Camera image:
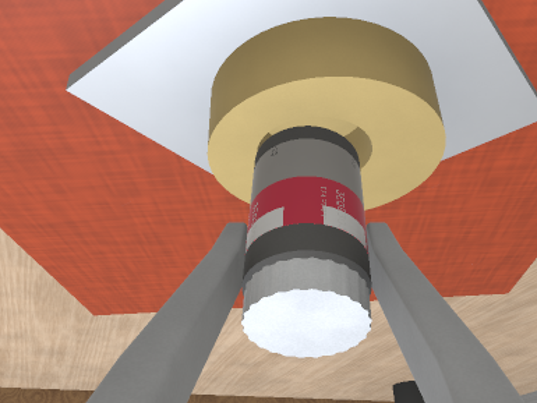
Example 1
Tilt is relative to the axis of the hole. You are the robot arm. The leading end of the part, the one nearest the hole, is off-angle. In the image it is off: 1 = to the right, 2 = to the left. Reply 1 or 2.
1

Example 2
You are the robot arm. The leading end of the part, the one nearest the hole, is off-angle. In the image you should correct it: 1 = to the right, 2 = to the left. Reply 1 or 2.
2

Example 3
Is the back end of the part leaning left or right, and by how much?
Left, 2°

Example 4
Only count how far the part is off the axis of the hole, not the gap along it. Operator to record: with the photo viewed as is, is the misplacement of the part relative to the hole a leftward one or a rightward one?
Leftward

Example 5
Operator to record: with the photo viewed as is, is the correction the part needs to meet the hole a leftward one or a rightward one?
Rightward

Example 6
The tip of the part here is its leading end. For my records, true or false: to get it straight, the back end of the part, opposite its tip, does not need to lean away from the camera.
False

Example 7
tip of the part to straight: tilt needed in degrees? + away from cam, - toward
-13°

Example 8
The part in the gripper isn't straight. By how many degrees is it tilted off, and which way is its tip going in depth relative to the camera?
13°, tip away from the camera

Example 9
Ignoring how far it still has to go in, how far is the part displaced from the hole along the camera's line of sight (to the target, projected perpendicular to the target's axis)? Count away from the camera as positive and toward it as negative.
-16.6 mm

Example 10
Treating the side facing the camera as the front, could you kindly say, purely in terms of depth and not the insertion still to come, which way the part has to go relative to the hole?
Toward the back
